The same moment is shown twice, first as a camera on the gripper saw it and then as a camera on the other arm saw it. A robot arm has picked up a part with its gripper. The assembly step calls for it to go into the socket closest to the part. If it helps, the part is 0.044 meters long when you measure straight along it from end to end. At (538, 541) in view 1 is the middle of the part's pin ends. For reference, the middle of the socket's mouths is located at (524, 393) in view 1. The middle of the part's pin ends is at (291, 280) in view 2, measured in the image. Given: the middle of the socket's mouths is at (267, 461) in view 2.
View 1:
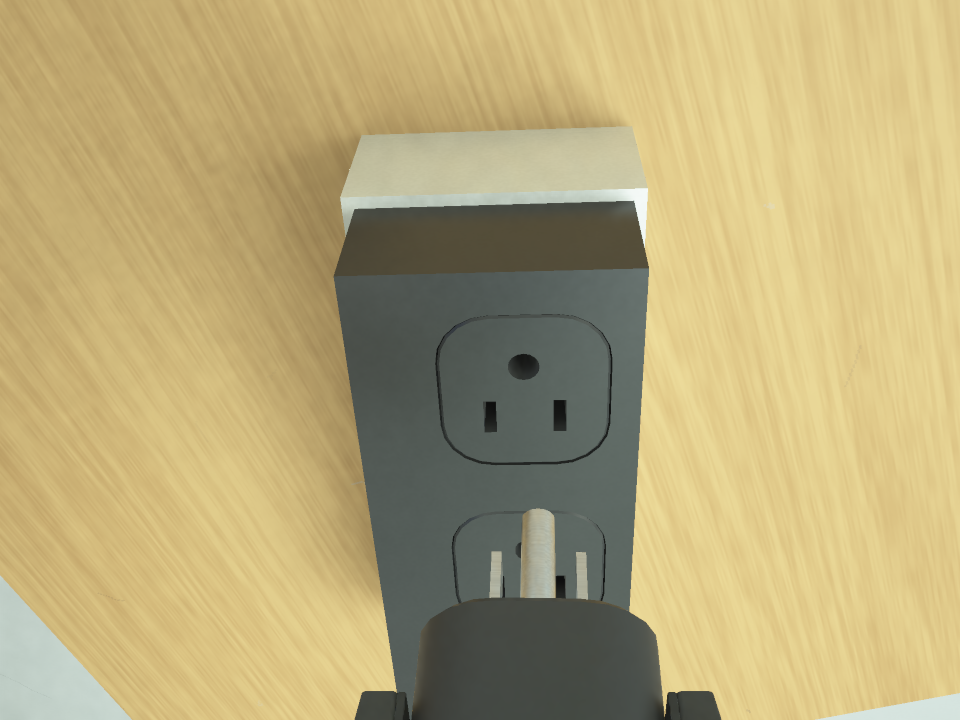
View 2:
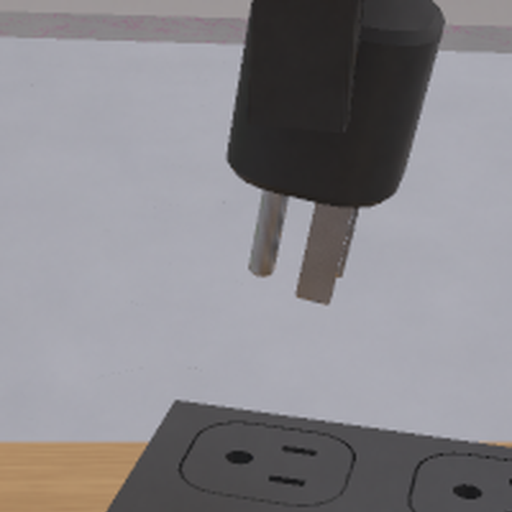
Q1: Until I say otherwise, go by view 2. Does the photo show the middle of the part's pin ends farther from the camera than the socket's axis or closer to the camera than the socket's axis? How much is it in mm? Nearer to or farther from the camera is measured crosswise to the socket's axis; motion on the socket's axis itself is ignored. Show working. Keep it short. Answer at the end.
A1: View 2: tip at (291, 280), socket at (267, 461)
View 1: tip at (538, 541), socket at (524, 393)
Let g be the gap along the axis, d the offset away from view 2's camera, and s the offset to the right in view 2
s ≈ 1.3 mm
In view 2 it looks 32.2 mm out along the axis: 0.88 g + 0.48 d = 32.2
In view 1 it looks 2.0 mm across the axis (right is positive): 0.98 d + 0.18 s = 2.0
Solving: g = 35.6 mm, d = 1.8 mm
So: Farther, 1.8 mm

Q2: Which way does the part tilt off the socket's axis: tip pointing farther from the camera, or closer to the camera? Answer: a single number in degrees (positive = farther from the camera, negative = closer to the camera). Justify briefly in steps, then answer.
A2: Tip at (291, 280)
20 mm back along its center line: (316, 164)
If it were straight, that would be at (303, 161)
The difference has a component of 1.5 px closer to the camera
At about 1.75 px/mm, that's 1.5 / 1.75 = 0.9 mm
Its tail end leans asin(0.9 / 20) = 3° that way, so its tip points farther from the camera
So: 3
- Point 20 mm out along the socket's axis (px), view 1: (524, 467)
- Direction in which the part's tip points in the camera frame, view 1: [0.05, -0.67, 0.75]
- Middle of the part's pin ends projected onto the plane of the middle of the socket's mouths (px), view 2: (274, 457)
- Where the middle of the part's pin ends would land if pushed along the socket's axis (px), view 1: (535, 398)
